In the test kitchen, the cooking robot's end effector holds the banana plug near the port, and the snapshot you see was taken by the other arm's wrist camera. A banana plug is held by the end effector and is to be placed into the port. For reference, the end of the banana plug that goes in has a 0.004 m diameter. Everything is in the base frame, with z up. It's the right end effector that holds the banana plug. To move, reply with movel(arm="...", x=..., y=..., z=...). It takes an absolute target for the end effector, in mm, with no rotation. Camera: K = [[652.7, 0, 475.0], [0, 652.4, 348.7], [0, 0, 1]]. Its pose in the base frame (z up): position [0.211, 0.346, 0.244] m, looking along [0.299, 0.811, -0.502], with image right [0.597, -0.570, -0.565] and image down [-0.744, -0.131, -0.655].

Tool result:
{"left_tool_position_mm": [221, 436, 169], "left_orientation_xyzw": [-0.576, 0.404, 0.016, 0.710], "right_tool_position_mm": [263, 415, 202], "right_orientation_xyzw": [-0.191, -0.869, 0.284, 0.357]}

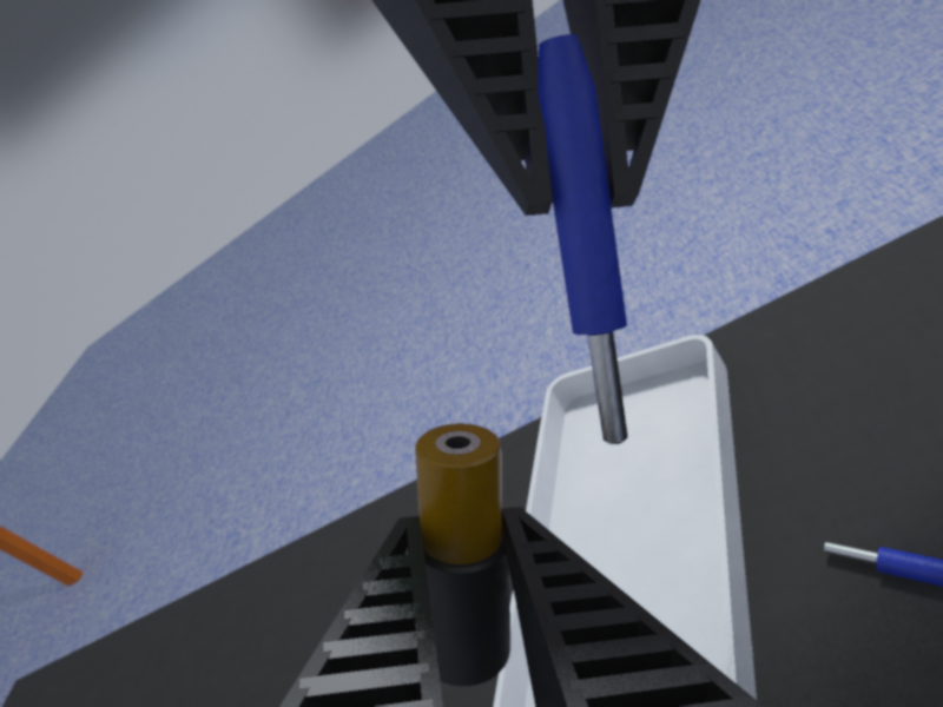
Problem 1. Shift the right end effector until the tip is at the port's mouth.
movel(arm="right", x=250, y=435, z=212)

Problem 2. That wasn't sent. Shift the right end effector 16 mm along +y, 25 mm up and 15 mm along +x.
movel(arm="right", x=278, y=431, z=227)

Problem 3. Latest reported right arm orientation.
[-0.191, -0.869, 0.284, 0.357]
